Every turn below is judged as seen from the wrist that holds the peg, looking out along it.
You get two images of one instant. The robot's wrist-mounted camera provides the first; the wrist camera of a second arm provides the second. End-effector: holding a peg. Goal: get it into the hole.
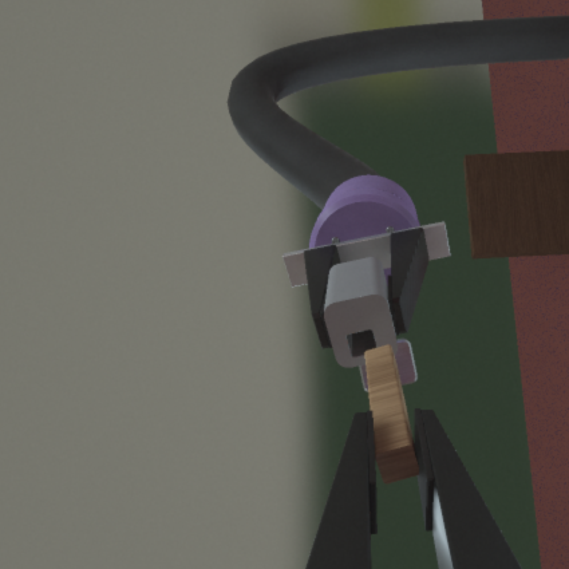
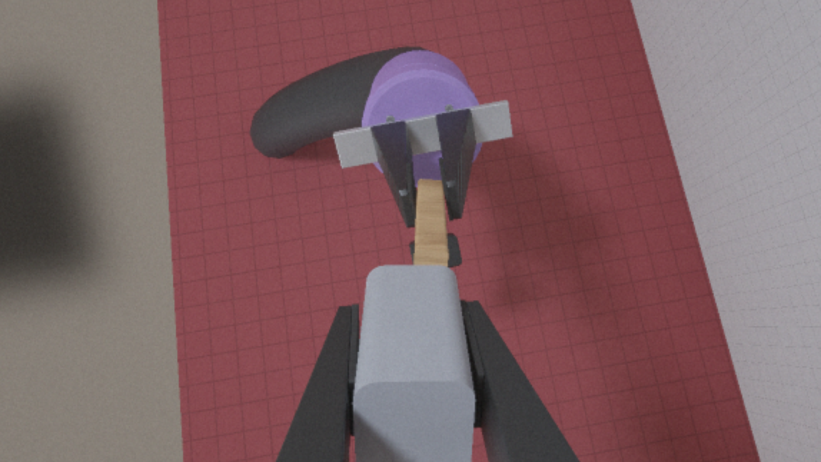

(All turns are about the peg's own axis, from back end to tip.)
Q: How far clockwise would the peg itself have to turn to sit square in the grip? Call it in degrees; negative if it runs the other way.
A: 14.6
